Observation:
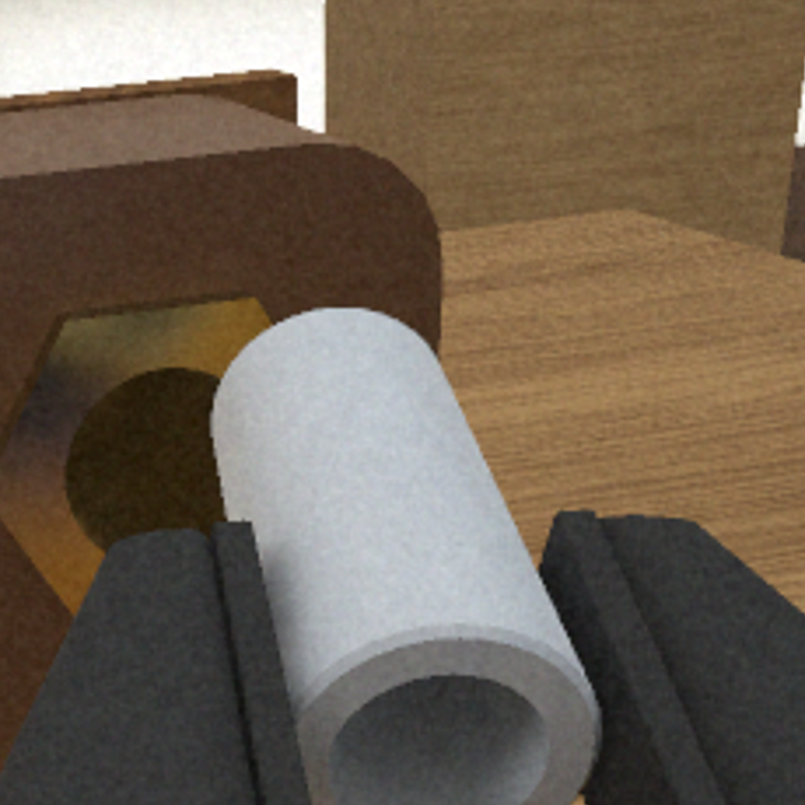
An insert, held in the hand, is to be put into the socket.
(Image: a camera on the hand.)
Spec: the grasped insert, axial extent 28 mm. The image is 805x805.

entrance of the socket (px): [166, 469]
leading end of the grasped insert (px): [328, 416]
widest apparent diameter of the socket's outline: 211 px
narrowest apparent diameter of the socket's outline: 188 px
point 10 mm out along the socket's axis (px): [213, 524]
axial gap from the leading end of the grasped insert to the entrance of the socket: 18 mm
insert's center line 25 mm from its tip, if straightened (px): [570, 609]
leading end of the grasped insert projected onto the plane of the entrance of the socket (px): [224, 333]
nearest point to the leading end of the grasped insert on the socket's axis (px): [256, 575]

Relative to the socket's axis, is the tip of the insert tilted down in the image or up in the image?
up

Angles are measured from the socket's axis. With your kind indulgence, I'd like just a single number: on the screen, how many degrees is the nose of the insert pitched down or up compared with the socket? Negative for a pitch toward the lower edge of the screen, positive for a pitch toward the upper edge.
+10°

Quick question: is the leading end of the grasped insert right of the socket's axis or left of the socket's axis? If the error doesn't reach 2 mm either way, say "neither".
right

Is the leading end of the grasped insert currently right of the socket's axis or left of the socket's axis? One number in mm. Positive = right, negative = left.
3

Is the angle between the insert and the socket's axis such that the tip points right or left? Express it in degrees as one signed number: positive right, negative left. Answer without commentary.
12

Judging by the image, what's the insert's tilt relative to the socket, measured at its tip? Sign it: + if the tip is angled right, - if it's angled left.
12°

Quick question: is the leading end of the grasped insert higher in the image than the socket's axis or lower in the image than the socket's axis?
higher

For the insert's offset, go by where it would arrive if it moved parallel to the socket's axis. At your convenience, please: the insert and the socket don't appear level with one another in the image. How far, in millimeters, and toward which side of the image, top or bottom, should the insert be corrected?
Toward the bottom, 9 mm
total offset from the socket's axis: 9 mm
